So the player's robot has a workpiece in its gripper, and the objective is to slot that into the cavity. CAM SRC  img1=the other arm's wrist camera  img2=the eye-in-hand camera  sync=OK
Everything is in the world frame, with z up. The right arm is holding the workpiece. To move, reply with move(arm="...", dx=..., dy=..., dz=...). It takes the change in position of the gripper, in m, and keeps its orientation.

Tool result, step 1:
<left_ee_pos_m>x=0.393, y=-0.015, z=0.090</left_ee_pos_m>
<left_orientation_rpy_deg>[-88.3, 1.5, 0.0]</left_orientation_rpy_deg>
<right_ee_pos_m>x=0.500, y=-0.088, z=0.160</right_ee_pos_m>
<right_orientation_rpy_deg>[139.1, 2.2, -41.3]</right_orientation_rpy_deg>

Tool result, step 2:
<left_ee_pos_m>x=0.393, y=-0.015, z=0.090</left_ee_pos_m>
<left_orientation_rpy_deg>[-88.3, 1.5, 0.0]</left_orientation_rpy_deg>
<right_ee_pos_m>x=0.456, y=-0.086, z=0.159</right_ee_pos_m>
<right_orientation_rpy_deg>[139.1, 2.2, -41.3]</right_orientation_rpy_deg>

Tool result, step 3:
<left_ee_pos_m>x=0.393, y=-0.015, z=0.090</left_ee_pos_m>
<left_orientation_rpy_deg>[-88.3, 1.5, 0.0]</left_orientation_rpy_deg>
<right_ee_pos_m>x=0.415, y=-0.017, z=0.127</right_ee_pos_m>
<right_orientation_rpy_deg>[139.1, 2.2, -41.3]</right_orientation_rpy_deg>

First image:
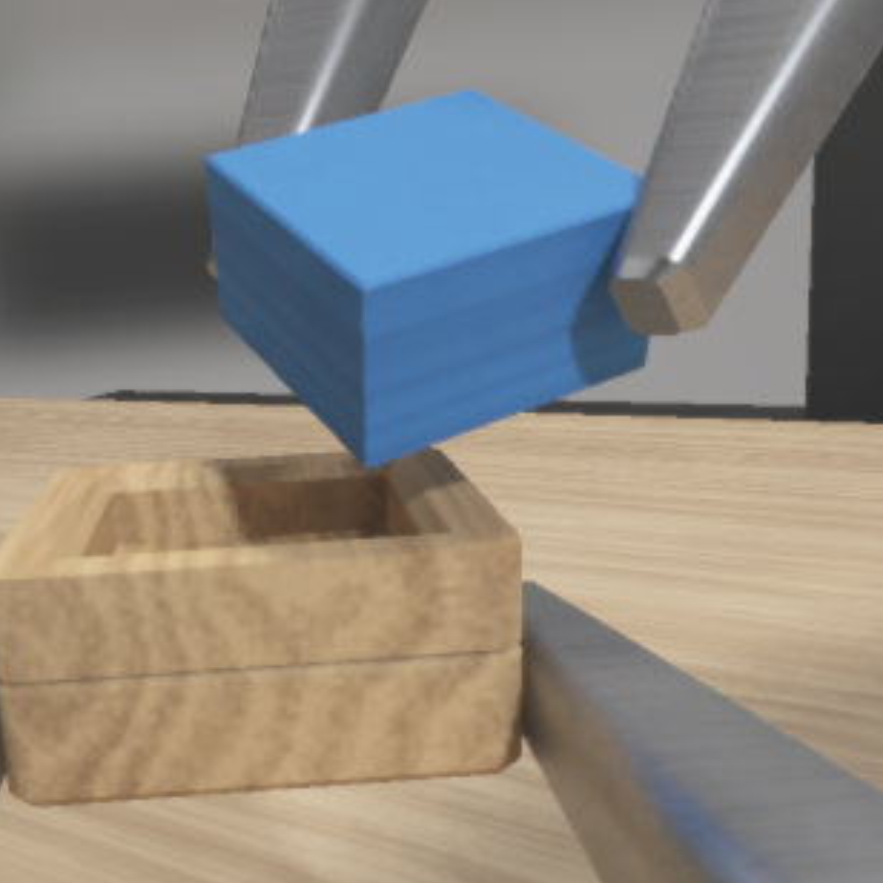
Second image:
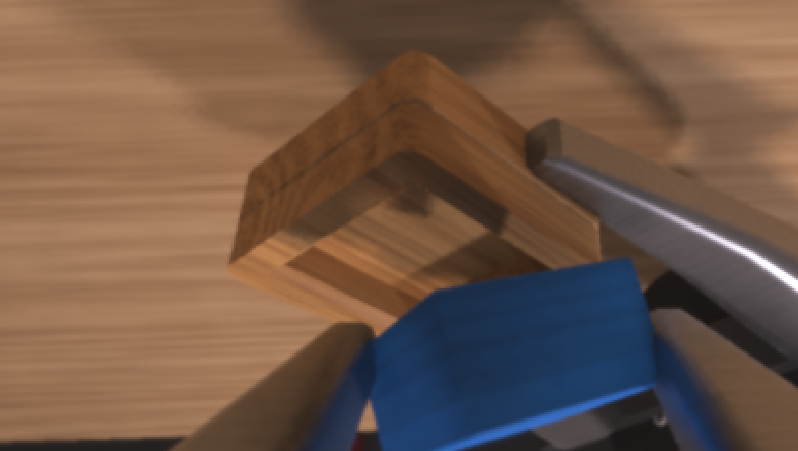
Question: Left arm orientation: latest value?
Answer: [-88.3, 1.5, 0.0]
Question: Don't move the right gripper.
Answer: move(arm="right", dx=0.000, dy=0.000, dz=0.000)
